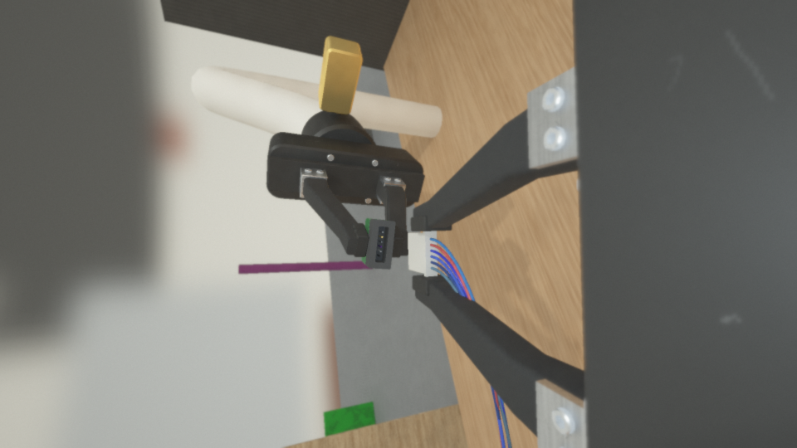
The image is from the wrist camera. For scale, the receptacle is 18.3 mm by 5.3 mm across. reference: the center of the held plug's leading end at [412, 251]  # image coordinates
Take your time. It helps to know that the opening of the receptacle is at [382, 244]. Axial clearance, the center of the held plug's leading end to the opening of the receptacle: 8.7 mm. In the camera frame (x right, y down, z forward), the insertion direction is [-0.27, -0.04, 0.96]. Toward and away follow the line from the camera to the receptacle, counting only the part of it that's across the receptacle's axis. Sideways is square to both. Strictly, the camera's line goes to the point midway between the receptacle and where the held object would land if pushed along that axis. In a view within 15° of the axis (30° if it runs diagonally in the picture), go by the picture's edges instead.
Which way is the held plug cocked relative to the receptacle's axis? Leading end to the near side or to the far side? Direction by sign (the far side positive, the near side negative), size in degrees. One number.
-3
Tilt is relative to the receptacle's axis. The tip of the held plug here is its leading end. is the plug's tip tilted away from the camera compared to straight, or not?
no
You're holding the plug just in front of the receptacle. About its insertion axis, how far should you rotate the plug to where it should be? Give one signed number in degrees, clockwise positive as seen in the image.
+7°
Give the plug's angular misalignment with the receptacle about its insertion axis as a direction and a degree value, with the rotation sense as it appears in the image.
anticlockwise 7 deg
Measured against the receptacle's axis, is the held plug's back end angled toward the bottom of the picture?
no
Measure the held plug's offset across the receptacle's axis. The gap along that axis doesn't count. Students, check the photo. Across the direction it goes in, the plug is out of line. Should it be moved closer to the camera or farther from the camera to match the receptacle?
Closer
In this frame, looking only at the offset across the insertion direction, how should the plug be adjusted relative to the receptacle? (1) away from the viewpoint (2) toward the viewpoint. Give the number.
2
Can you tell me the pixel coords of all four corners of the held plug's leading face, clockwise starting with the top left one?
[407, 232], [417, 232], [417, 269], [408, 269]
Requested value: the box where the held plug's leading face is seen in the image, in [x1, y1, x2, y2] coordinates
[407, 232, 417, 269]
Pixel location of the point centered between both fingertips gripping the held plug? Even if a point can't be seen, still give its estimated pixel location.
[424, 252]
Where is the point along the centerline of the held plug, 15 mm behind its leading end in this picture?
[425, 252]
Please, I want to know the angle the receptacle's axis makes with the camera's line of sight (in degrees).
13°
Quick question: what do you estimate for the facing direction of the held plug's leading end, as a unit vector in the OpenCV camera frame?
[-0.36, 0.02, 0.93]
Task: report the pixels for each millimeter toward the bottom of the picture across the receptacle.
2.0
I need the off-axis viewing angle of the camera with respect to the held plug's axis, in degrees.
23°
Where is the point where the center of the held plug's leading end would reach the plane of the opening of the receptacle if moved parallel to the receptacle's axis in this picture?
[407, 249]
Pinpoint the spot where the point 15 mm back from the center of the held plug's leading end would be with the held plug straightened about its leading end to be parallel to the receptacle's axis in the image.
[422, 255]
